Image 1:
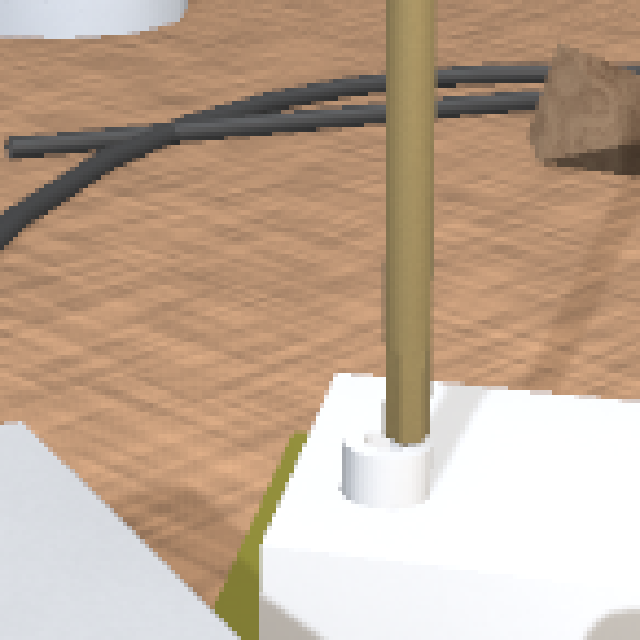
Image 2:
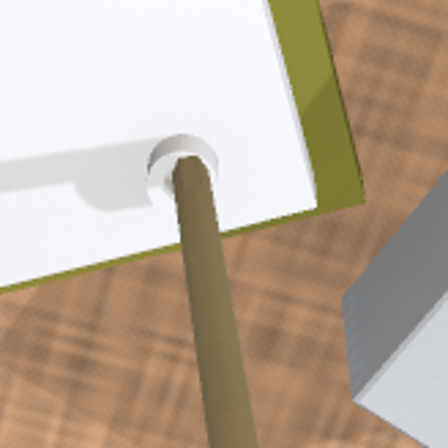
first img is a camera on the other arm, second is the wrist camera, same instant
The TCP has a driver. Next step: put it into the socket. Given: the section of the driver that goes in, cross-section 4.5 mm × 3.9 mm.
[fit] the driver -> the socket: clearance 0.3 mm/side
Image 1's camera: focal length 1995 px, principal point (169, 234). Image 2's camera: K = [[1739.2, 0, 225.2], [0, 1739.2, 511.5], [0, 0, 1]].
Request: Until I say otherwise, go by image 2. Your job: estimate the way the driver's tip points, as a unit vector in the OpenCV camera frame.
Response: [-0.08, -0.56, 0.83]

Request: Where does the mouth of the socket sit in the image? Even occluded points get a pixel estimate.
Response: (182, 185)

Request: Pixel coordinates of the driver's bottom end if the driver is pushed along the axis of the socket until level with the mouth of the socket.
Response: (190, 166)

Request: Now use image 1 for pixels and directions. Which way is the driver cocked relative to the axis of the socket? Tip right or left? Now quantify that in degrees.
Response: Right, 2.0°

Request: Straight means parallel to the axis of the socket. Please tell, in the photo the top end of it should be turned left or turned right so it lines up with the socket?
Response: right

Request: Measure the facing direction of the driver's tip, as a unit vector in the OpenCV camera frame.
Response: [0.04, 0.92, 0.39]

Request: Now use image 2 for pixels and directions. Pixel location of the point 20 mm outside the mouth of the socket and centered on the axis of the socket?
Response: (177, 256)

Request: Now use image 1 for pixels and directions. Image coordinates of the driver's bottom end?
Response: (407, 436)

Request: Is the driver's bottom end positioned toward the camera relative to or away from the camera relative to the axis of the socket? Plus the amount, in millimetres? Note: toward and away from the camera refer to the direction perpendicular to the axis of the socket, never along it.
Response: Toward, 1.8 mm

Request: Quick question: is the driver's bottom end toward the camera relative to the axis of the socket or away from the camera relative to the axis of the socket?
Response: Toward

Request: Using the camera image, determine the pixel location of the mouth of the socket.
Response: (387, 439)

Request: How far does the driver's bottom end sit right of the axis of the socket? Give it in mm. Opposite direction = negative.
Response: 1.9

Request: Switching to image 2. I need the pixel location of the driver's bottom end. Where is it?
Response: (189, 170)

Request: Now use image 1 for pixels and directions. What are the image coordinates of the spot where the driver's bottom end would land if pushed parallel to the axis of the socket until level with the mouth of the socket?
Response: (406, 448)

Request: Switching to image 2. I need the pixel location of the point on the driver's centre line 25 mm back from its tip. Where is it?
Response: (204, 261)

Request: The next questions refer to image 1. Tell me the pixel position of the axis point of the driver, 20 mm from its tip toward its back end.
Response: (408, 247)

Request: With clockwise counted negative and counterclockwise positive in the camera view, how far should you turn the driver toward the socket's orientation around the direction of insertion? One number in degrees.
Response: +10.4°

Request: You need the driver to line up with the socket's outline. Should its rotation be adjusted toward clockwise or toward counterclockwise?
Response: It should be adjusted toward counterclockwise.

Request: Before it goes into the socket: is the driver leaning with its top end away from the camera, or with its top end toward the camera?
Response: toward

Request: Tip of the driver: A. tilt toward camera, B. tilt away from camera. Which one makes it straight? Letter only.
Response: A

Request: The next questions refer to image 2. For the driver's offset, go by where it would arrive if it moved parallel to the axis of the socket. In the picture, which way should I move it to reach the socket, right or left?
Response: left

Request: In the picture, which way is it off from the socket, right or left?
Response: right
